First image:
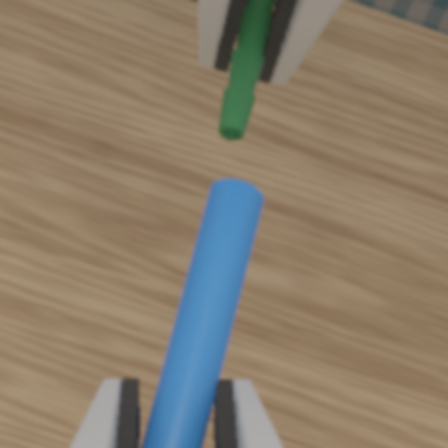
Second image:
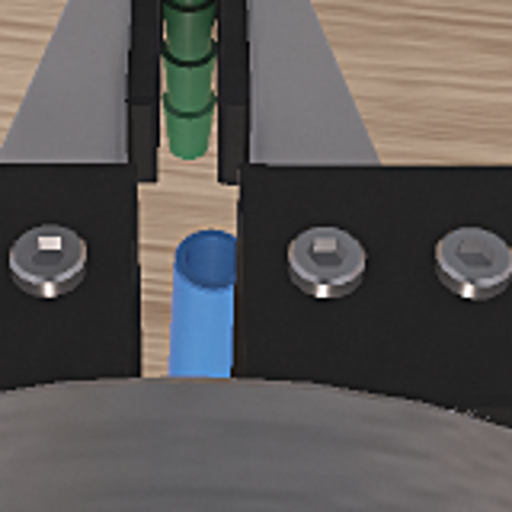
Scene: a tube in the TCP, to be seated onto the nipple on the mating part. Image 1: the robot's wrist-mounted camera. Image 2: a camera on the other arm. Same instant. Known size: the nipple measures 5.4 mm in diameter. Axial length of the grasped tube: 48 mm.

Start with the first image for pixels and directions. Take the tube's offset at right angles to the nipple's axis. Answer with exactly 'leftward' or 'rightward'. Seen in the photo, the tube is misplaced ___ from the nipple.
rightward

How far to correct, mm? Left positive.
2.9 mm

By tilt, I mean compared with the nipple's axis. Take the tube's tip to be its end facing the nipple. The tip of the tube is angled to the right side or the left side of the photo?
It is angled to the right side.

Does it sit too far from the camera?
No.

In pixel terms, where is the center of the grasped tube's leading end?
[237, 192]

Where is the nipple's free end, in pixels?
[230, 133]

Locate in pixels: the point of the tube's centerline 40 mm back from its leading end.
[172, 444]

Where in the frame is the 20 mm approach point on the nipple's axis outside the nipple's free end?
[205, 248]

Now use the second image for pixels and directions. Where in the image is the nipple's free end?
[188, 144]

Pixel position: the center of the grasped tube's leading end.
[212, 258]

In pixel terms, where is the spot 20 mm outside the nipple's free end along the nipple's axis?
[188, 261]

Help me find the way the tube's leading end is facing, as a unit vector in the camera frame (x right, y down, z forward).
[0.05, -0.75, -0.66]

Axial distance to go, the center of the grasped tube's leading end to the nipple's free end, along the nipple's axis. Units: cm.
1.24 cm

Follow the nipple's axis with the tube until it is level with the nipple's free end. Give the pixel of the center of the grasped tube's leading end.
[214, 184]

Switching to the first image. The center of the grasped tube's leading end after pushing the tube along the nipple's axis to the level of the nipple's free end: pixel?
[253, 120]

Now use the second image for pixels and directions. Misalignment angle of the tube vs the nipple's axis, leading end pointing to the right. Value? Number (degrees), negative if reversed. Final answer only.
+2.1

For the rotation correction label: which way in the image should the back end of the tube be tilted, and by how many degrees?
Right, 2.1°
